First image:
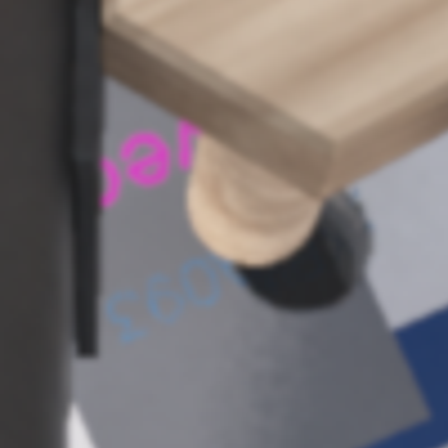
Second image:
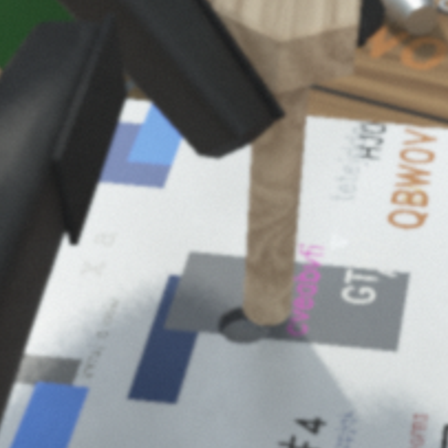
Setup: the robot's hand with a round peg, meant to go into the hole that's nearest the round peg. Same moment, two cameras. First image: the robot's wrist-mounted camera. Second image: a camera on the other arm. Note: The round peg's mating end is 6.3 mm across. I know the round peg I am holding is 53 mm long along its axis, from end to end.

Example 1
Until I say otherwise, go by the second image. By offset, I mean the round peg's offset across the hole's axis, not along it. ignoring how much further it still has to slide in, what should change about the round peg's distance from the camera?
make it closer
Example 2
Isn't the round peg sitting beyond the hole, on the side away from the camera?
Yes
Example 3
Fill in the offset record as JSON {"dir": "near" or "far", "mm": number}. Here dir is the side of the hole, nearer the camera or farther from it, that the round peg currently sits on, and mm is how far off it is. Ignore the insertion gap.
{"dir": "far", "mm": 0.9}
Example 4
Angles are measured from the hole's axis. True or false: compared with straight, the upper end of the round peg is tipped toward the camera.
True
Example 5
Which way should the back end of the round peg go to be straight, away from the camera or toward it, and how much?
Away from the camera, 6 degrees.
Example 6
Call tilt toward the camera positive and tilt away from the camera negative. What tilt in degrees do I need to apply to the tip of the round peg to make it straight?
+6°
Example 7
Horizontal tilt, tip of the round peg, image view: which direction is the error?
Left
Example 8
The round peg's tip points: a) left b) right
a
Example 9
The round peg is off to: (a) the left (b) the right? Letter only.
b
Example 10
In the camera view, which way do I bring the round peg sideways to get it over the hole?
To the left
